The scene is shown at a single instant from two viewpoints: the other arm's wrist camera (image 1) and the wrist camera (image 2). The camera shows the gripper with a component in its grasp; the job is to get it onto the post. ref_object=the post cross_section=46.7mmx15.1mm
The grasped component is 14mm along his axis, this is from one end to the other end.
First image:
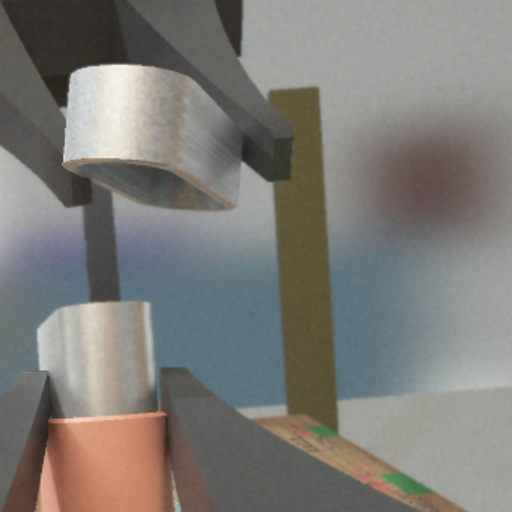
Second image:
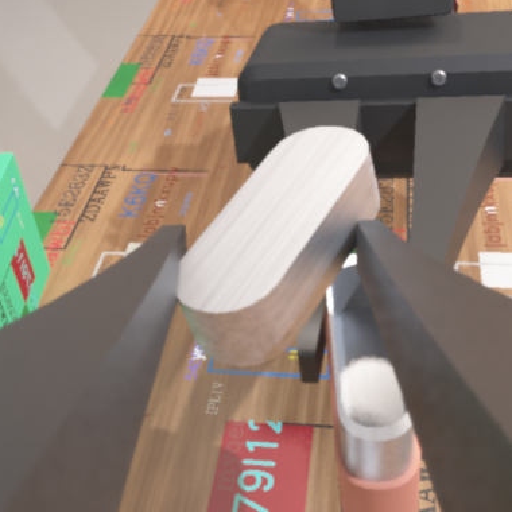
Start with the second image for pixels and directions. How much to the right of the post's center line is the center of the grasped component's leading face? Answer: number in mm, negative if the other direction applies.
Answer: -14
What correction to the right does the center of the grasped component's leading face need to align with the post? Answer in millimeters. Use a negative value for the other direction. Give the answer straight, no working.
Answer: 14
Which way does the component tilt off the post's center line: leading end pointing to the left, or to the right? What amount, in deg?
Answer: right, 8 degrees
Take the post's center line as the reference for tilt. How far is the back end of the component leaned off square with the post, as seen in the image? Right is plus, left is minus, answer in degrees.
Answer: -8°
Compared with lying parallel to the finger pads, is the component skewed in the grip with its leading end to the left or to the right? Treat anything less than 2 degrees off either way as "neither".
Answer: right
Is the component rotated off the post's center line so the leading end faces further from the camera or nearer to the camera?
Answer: nearer
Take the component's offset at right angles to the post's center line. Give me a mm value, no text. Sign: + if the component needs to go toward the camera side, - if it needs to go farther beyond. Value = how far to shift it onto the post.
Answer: 4
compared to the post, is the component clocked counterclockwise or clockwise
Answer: clockwise
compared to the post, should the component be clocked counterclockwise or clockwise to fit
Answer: counterclockwise
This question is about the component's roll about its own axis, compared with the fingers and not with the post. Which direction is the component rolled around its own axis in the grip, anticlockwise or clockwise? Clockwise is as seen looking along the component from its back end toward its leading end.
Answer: clockwise
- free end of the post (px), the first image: x=88, y=318
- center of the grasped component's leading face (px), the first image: x=157, y=189
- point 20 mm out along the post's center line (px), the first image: x=80, y=207
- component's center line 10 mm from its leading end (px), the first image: x=162, y=133
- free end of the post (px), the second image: x=367, y=338
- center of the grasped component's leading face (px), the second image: x=293, y=263
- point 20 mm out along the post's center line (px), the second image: x=364, y=278
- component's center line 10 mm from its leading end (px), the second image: x=280, y=225
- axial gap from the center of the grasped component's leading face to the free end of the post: 22 mm
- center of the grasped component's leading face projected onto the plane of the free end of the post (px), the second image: x=302, y=329
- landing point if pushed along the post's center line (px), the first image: x=167, y=312
